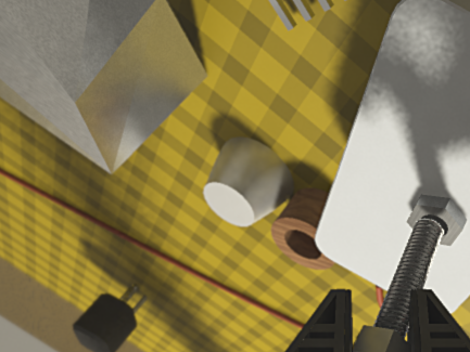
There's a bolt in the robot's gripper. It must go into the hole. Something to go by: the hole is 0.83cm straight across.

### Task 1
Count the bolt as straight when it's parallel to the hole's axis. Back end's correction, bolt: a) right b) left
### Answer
b
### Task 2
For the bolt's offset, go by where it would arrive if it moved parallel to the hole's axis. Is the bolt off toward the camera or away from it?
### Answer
toward
